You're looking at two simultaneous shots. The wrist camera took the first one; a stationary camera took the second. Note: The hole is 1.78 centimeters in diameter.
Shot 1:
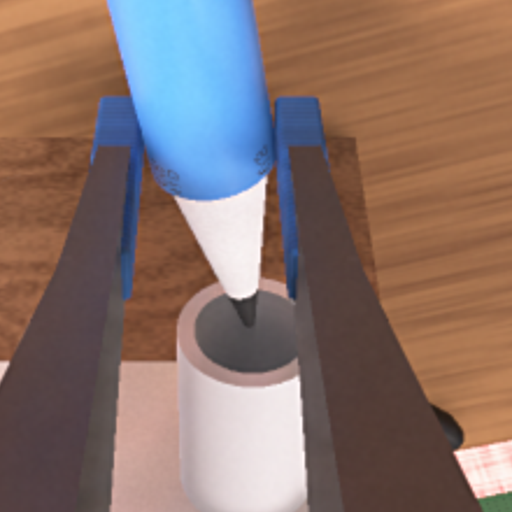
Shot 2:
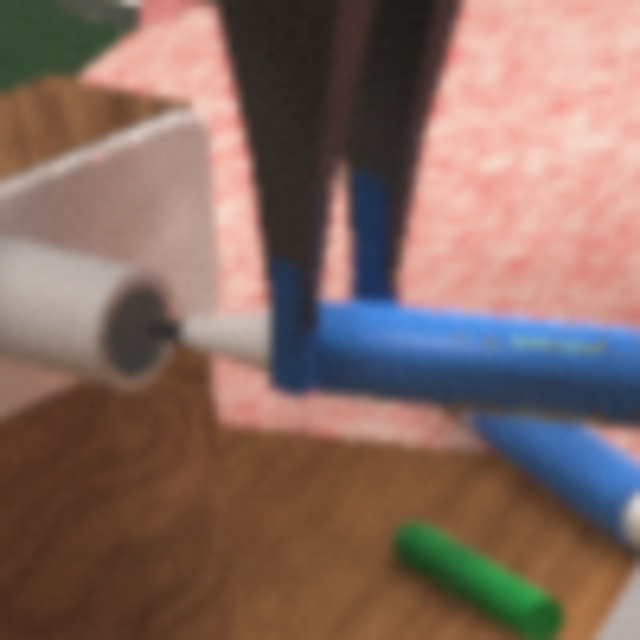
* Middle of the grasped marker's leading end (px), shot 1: (249, 323)
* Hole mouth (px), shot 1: (250, 329)
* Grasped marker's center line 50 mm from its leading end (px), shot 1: (195, 70)
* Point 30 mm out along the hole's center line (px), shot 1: (255, 182)
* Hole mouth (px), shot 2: (137, 330)
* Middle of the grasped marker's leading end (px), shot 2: (148, 328)
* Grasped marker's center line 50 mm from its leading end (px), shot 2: (387, 353)
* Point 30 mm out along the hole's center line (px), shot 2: (263, 362)
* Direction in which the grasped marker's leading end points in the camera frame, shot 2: [-0.76, 0.00, 0.65]
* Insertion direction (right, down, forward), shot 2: [-0.66, -0.08, 0.75]
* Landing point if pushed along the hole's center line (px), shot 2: (138, 325)
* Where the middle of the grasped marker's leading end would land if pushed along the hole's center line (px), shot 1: (249, 334)

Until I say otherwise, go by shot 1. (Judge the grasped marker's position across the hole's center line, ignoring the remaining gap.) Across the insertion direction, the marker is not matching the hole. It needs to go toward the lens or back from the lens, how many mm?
Back from the lens, 0.9 mm.

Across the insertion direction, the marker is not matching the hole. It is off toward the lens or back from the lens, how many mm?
Toward the lens, 0.9 mm.

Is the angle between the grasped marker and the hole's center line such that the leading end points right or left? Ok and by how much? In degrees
Right, 8.9 degrees

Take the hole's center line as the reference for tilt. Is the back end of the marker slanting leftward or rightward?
It slants leftward.

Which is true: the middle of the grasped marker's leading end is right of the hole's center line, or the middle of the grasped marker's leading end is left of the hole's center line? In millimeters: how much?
Left, 0.3 mm

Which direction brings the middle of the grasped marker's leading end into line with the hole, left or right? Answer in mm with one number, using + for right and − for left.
0.3

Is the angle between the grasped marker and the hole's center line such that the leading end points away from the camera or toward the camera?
Away

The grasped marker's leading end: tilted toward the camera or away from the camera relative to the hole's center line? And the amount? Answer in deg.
Away, 3.7 degrees

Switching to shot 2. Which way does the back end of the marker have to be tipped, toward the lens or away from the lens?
Toward the lens
